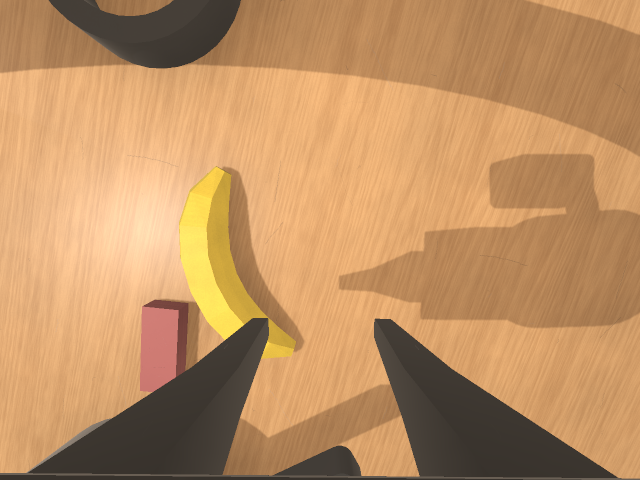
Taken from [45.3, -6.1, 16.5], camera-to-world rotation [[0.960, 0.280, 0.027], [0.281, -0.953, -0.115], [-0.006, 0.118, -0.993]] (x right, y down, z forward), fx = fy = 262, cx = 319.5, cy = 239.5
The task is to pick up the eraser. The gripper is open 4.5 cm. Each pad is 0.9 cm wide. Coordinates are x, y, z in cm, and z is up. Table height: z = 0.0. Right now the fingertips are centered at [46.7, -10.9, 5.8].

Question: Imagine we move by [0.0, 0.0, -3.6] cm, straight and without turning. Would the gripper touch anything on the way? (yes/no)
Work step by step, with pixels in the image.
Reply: Path of the gripper's tip: [321, 327] to [321, 298]
Height above the table: 5.8 cm to 2.2 cm
Nothing is in the way.
Answer: no
